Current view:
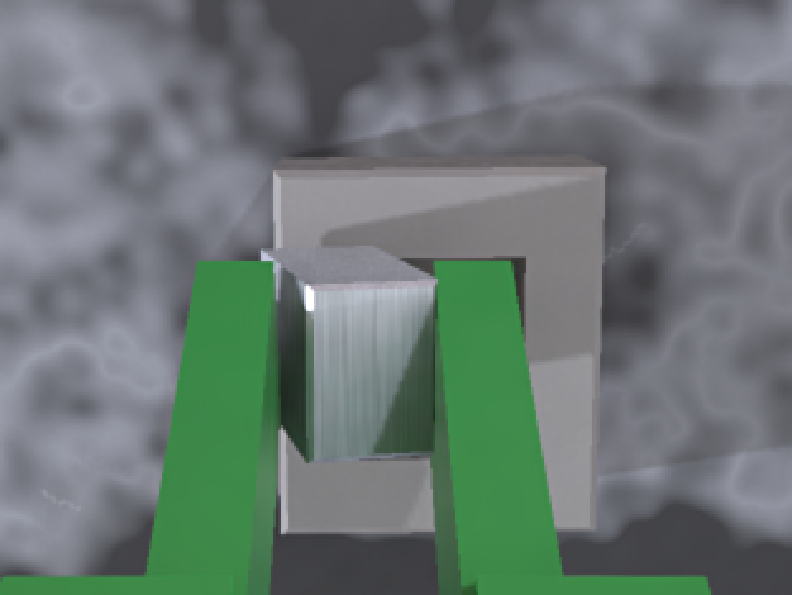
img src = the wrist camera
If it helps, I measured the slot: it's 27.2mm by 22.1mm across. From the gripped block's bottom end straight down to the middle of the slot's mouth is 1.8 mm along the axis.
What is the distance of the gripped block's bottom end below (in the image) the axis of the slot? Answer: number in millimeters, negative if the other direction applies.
-5.5
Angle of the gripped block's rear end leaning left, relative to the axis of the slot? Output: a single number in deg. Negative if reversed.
-13.6
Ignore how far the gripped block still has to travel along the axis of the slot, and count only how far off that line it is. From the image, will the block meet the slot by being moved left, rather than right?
No
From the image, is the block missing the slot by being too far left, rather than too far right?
Yes
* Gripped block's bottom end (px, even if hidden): [316, 322]
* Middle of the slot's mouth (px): [440, 360]
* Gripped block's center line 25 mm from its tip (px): [363, 364]
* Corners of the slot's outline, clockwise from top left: [354, 259], [525, 257], [522, 458], [357, 460]
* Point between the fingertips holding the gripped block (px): [354, 331]
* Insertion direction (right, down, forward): [0.00, -0.20, 0.98]
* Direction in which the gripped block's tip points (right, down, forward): [-0.24, -0.19, 0.95]
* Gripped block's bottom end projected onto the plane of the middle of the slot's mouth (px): [317, 319]
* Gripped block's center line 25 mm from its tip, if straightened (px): [310, 367]
